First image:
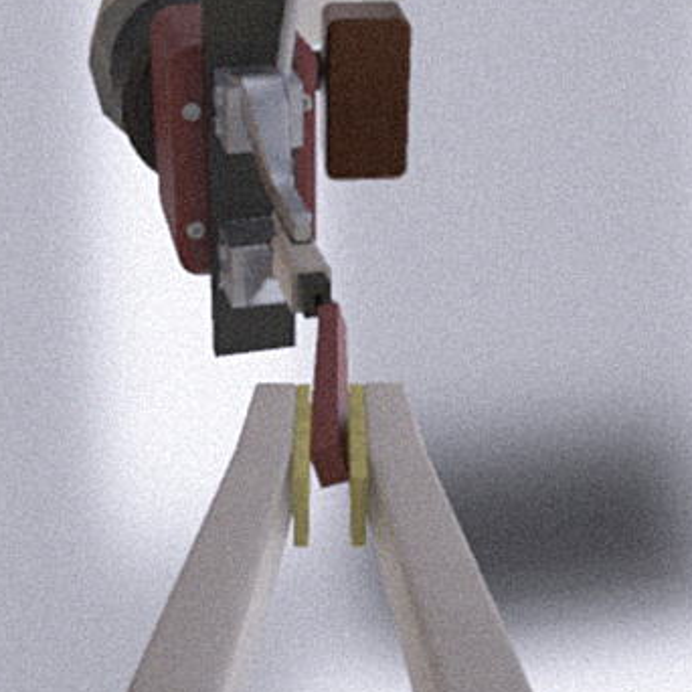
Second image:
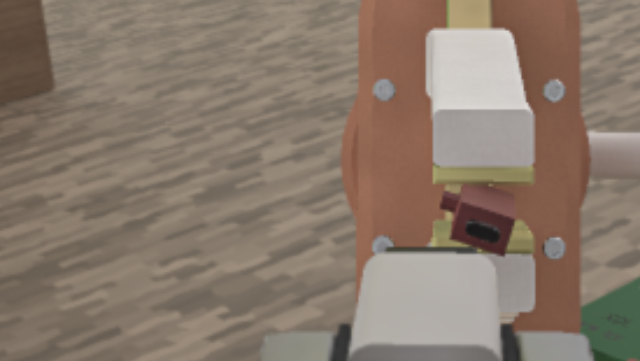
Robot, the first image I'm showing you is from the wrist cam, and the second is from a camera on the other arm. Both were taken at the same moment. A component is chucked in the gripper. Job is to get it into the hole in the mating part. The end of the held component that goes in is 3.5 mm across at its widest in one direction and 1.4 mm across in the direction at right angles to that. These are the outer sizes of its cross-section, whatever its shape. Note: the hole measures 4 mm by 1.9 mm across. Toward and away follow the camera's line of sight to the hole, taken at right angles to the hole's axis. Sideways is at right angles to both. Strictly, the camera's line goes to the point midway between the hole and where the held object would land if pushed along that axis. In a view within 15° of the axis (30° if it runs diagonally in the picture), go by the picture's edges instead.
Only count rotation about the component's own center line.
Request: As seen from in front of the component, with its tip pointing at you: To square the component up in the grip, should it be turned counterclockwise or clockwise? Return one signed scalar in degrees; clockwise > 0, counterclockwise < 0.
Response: -17.5

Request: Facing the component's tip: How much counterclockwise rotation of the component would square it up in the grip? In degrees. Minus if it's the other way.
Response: 17.5
